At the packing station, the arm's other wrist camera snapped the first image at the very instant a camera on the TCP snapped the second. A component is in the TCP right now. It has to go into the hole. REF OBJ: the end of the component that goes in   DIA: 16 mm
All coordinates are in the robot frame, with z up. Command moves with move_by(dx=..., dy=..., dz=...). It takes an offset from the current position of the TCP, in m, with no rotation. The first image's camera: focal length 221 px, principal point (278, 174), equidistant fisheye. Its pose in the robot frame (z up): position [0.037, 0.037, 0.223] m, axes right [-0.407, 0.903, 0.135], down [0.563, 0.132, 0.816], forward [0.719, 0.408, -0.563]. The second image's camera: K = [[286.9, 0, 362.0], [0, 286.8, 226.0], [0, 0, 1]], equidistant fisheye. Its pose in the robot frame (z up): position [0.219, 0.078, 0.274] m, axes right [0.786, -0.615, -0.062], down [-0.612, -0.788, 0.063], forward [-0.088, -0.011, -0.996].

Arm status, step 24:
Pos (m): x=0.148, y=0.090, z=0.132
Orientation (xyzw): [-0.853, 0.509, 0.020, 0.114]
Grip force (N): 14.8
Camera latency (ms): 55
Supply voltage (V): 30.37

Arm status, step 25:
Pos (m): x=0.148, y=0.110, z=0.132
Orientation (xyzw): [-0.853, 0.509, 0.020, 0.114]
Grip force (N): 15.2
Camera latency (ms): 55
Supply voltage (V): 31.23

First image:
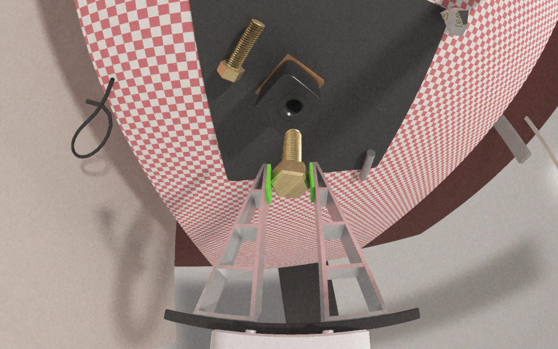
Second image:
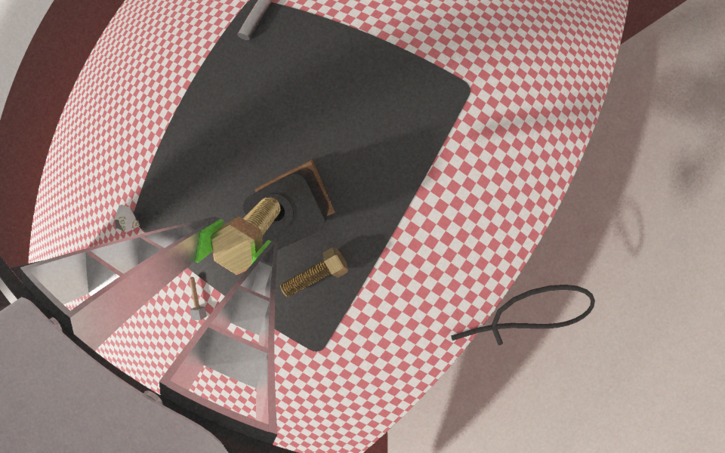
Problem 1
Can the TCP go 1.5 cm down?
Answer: move_by(dx=0.000, dy=0.000, dz=-0.015)
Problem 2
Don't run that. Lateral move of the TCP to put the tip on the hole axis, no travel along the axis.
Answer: move_by(dx=-0.012, dy=-0.006, dz=-0.002)
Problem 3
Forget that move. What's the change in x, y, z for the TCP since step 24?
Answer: x=0.000, y=0.020, z=0.000
